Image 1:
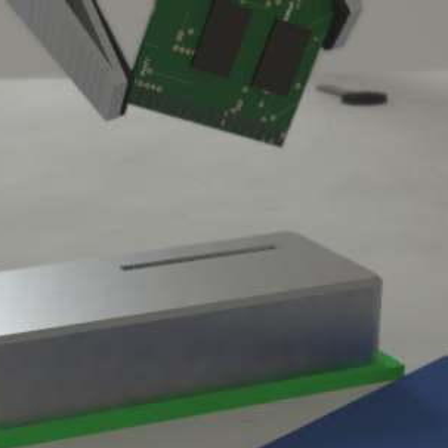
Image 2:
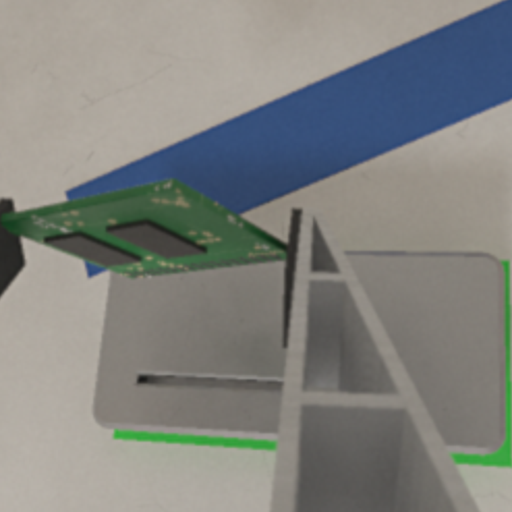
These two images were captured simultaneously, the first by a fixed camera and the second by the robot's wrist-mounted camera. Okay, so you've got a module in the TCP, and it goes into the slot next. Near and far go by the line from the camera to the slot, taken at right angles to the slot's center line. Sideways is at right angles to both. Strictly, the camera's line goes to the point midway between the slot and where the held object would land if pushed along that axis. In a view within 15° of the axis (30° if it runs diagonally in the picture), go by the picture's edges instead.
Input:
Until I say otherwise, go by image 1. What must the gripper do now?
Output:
Swing the module's rear end 20 degrees left and 5 degrees towards the camera, pivoting on its leading end. Move the module 19.8 mm away from the camera. Then slide it straight in.
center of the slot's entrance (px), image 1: [201, 257]
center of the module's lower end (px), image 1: [203, 125]
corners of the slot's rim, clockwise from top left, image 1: [122, 267], [275, 244], [279, 247], [125, 269]
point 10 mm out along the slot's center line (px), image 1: [201, 213]
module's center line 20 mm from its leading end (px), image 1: [239, 25]
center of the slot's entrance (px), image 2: [216, 382]
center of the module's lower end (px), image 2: [209, 265]
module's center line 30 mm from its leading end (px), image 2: [75, 204]
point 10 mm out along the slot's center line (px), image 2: [200, 378]
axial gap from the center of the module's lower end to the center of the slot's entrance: 33.5 mm
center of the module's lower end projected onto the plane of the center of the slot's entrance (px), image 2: [257, 301]
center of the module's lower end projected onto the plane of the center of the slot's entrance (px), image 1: [203, 285]
